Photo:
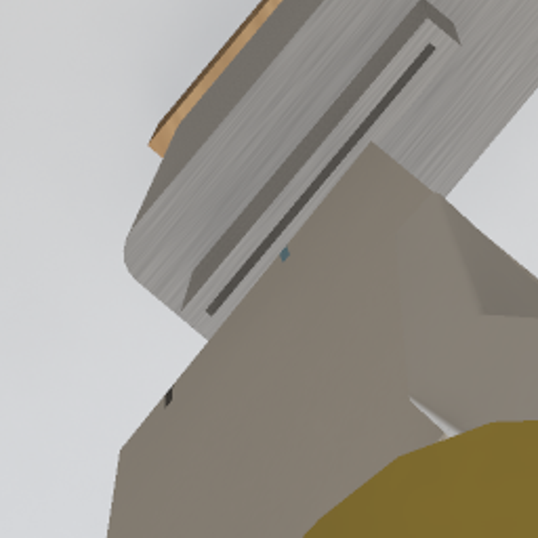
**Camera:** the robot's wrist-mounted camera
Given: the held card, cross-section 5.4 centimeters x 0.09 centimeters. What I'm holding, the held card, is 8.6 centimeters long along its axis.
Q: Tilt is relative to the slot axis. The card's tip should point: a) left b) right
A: b

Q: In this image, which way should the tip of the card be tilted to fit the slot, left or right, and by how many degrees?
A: Right, 7 degrees

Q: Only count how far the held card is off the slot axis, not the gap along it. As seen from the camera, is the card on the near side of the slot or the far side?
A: far

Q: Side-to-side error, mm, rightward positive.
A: -7.8 mm

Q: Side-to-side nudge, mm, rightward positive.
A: 7.8 mm

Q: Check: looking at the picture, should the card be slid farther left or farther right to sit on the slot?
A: Farther right

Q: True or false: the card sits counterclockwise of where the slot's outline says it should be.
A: False.

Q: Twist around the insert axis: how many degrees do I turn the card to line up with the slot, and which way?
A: 3°, counterclockwise

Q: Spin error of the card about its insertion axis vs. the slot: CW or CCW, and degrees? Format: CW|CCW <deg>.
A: CW 3

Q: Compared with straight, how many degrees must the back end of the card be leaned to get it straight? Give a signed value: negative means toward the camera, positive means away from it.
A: +15°

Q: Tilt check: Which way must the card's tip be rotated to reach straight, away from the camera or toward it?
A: The tip must be rotated 15° toward the camera.
